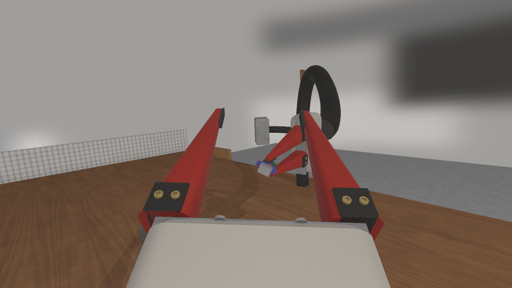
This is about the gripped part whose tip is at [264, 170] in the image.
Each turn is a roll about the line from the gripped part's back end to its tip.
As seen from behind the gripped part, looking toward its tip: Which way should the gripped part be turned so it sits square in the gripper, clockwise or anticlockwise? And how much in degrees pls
Clockwise, 25°
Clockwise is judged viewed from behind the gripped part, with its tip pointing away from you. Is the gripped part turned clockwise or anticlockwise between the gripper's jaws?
Anticlockwise
